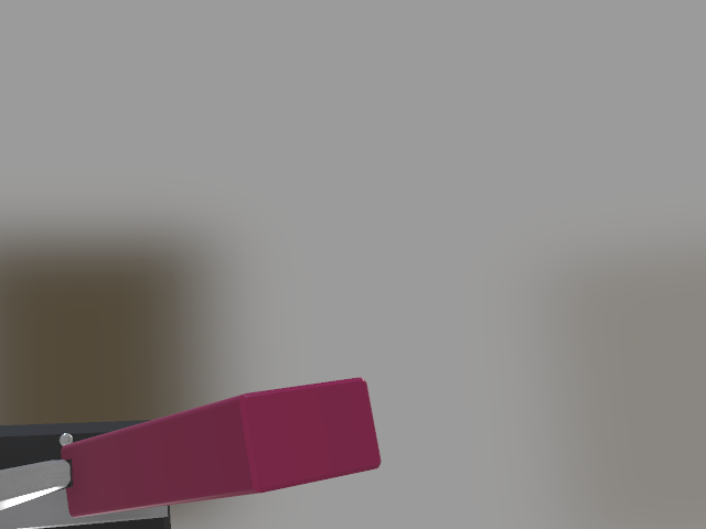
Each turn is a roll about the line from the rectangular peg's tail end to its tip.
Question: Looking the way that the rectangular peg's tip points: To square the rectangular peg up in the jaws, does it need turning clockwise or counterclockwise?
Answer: counterclockwise
